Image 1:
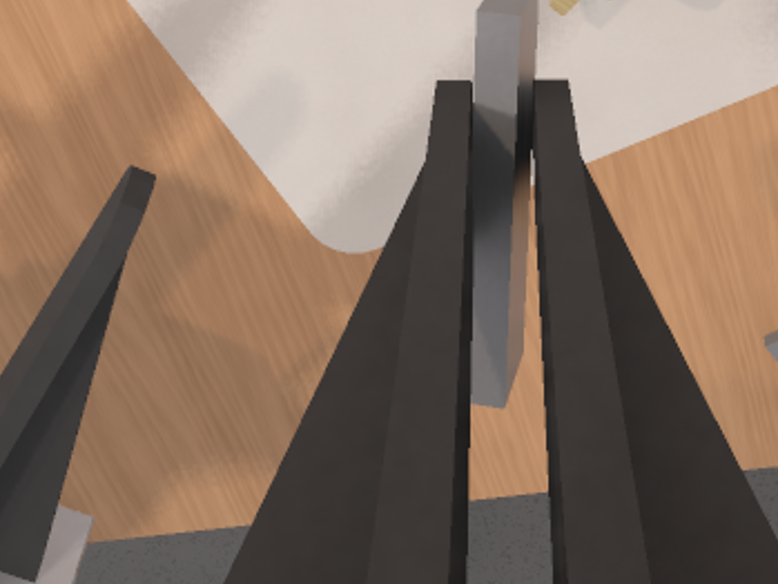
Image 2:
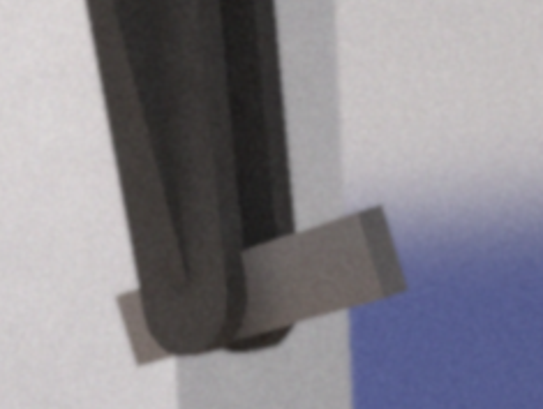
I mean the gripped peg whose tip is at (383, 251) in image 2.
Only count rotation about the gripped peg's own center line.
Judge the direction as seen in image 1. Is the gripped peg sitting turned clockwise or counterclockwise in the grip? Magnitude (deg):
clockwise, 12°
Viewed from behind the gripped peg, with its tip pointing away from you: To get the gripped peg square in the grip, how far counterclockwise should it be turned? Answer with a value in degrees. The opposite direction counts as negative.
+12
